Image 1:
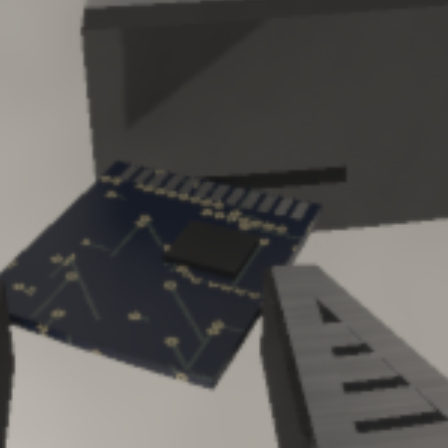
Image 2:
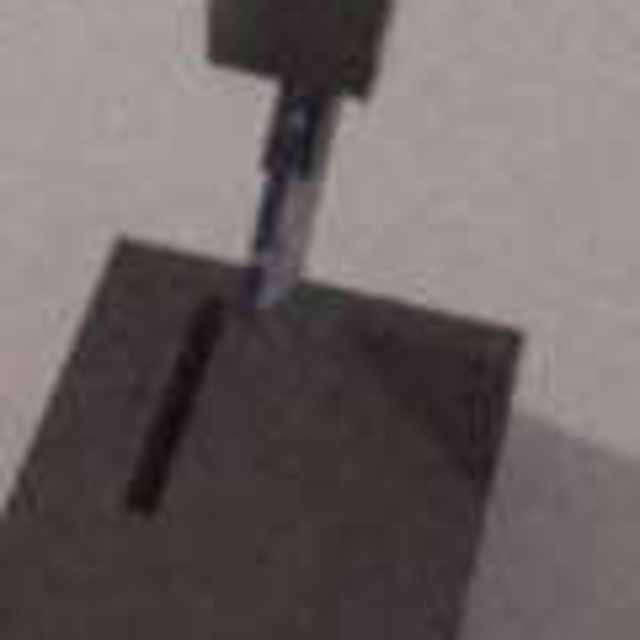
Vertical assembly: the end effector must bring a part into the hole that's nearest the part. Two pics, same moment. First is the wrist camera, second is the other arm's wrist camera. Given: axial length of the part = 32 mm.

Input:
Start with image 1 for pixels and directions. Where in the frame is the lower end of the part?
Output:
[216, 187]
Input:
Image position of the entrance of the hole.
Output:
[241, 182]
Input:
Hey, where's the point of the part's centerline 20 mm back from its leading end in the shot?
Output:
[140, 279]
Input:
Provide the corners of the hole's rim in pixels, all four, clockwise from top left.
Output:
[134, 181], [346, 166], [346, 182], [136, 196]
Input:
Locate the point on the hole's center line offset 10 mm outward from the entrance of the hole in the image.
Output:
[248, 226]
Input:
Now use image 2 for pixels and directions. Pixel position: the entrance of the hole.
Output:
[178, 399]
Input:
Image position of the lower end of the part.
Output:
[268, 297]
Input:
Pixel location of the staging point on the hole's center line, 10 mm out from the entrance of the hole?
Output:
[195, 290]
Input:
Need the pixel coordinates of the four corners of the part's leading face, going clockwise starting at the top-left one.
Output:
[232, 318], [281, 273], [301, 278], [254, 324]
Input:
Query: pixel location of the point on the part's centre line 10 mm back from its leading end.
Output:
[300, 164]
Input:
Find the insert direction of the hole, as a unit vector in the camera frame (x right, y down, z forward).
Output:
[-0.03, 0.86, 0.51]
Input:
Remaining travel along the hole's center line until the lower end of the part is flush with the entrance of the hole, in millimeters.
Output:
8.2 mm
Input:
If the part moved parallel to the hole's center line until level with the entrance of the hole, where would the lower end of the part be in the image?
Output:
[253, 386]
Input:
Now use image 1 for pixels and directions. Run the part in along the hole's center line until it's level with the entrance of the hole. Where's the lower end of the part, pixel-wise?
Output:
[212, 152]
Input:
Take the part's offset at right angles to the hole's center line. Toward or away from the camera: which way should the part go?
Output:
Away from the camera
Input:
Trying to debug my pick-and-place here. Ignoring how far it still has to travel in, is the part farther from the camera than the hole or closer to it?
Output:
Closer
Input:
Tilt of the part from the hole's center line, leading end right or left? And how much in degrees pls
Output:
26° right
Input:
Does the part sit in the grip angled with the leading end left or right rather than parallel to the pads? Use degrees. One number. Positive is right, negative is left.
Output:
+29
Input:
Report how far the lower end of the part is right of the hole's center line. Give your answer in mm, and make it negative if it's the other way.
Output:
-3.2
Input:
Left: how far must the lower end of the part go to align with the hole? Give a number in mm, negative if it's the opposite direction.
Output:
-3.2
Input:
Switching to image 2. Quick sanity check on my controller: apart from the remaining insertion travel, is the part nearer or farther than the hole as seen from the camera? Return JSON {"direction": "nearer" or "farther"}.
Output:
{"direction": "farther"}
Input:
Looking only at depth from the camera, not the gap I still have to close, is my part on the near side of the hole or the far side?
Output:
It's on the far side.
